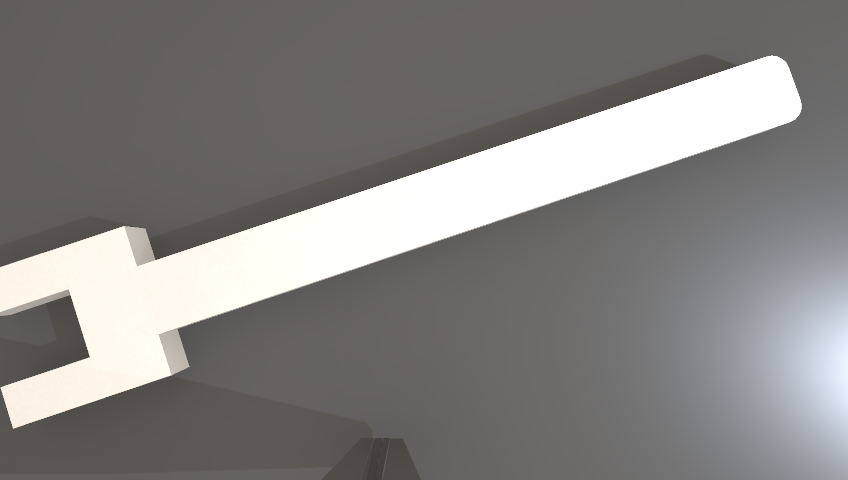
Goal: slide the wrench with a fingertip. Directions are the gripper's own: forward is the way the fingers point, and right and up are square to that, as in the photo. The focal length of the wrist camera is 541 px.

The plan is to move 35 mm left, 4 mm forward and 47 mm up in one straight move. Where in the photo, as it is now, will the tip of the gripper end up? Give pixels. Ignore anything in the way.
(257, 285)

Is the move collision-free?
No.

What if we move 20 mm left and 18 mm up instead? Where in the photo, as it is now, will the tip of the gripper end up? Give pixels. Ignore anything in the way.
(308, 390)

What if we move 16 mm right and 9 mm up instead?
(441, 426)
